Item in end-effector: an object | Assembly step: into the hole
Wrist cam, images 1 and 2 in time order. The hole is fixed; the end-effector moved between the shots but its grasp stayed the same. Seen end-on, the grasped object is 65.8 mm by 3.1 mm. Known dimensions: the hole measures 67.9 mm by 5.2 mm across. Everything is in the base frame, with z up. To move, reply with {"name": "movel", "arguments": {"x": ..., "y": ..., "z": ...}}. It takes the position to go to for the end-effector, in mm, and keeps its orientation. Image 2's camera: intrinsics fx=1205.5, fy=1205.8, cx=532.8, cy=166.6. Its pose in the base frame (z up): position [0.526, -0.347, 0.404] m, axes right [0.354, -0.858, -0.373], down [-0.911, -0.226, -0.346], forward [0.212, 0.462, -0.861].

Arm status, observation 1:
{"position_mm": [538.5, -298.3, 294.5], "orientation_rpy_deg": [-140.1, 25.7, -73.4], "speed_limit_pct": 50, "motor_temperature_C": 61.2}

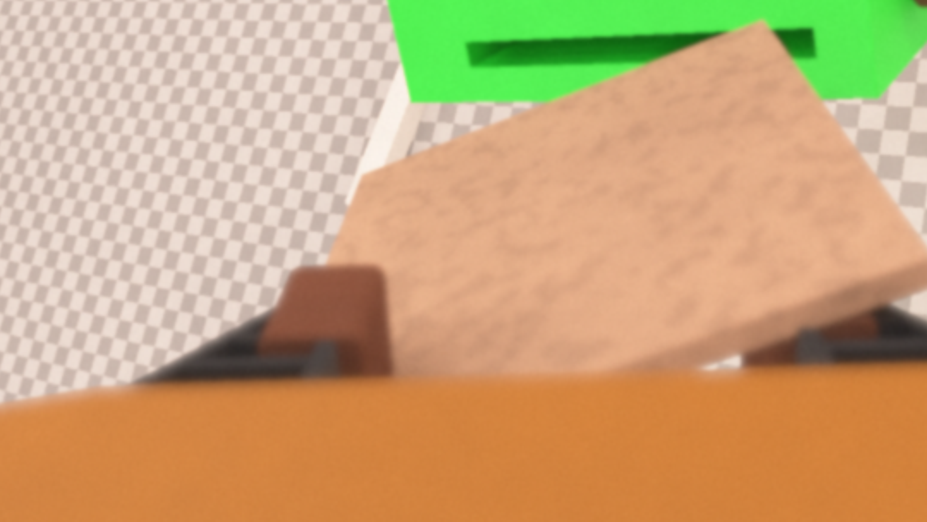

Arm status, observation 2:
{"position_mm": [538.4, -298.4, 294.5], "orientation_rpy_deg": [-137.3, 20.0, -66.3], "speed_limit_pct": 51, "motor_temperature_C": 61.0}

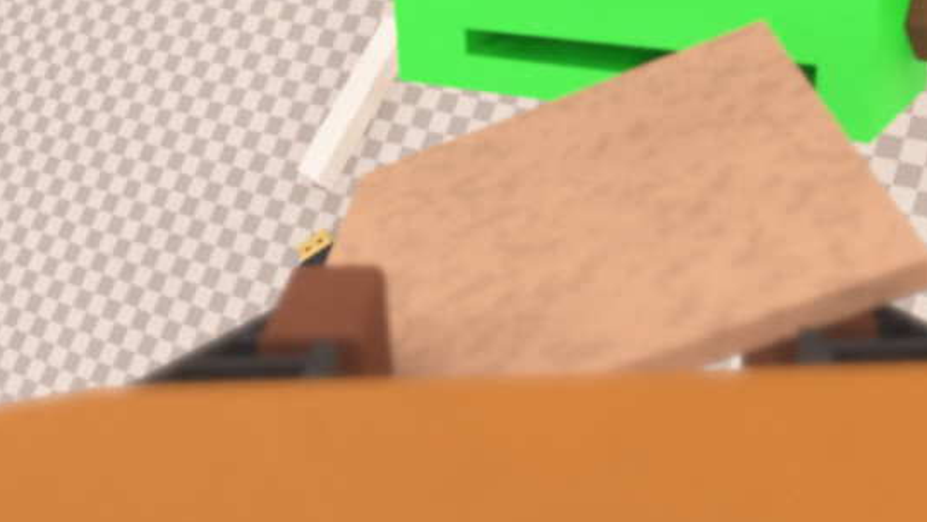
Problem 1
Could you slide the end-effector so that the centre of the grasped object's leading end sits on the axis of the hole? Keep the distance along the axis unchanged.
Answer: {"name": "movel", "arguments": {"x": 538.2, "y": -294.7, "z": 294.4}}
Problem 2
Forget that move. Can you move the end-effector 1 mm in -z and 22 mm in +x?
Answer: {"name": "movel", "arguments": {"x": 560.4, "y": -298.4, "z": 293.5}}
